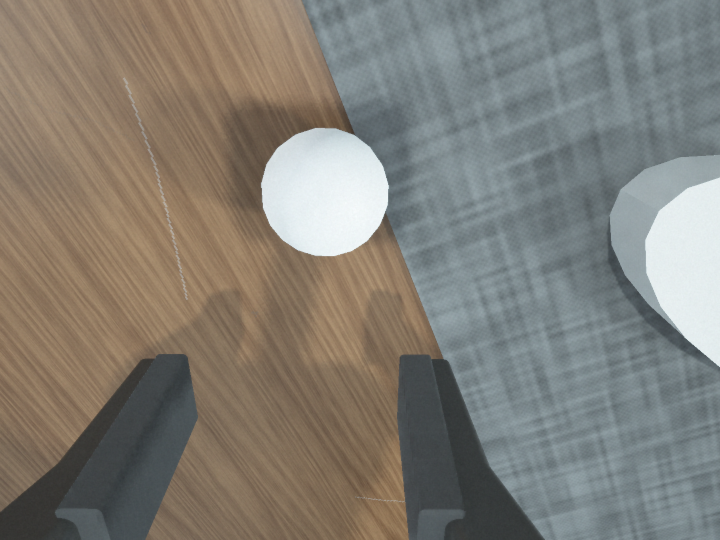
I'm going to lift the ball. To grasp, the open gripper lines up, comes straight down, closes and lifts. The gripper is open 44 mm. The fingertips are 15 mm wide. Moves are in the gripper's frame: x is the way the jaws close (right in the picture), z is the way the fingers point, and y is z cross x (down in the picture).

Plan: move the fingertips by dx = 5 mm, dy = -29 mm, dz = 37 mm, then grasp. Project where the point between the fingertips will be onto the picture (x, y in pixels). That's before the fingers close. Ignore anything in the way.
(327, 206)

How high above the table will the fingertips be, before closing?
34 mm

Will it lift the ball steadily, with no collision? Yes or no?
No
